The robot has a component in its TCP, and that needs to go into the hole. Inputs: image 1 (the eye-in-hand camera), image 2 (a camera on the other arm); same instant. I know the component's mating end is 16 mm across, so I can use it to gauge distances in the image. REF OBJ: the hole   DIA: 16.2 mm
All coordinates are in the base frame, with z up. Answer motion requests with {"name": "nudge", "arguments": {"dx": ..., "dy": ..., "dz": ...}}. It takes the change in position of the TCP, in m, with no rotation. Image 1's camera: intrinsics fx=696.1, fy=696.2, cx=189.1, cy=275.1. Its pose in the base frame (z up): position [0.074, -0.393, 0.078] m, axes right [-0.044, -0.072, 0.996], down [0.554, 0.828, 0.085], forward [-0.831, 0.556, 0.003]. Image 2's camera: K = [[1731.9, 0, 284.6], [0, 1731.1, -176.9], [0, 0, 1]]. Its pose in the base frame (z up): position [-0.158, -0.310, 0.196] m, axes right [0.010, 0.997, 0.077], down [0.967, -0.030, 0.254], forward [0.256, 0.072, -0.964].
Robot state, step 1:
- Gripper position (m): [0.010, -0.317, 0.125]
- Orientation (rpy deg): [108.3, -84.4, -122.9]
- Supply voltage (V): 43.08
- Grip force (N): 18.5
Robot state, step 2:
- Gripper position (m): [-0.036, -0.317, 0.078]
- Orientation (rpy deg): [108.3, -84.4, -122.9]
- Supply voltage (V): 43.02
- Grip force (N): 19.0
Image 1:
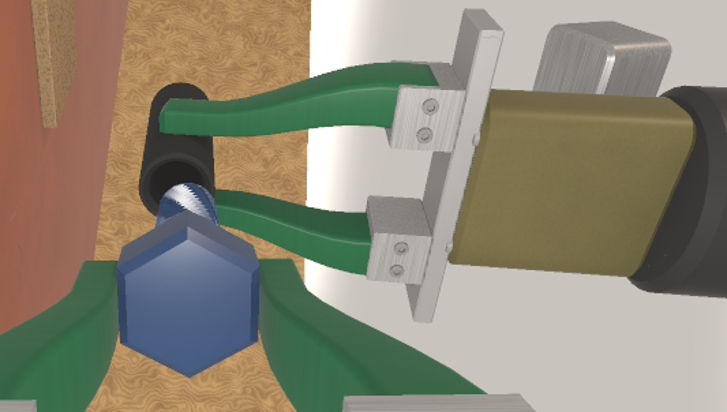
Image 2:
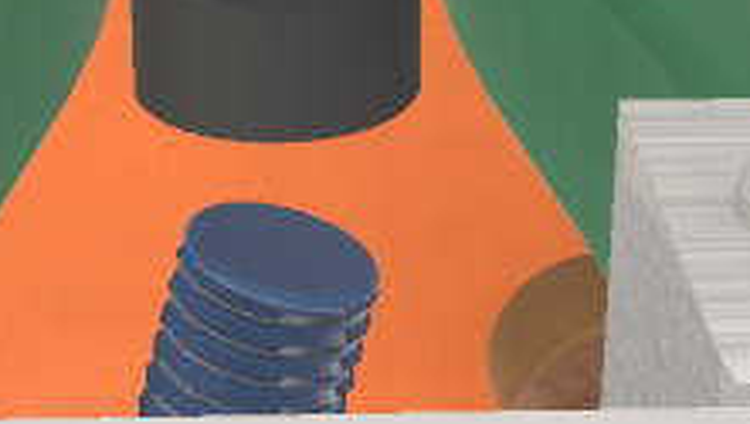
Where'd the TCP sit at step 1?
[0.010, -0.317, 0.125]

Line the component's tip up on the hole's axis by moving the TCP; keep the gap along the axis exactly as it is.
{"name": "nudge", "arguments": {"dx": 0.000, "dy": 0.000, "dz": -0.003}}

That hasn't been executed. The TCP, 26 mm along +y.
{"name": "nudge", "arguments": {"dx": 0.000, "dy": 0.026, "dz": 0.000}}
